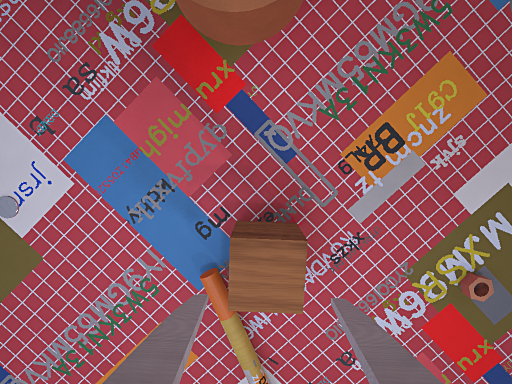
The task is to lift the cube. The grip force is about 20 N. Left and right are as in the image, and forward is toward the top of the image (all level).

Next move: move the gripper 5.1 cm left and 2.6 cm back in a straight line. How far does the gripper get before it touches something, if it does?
All the way
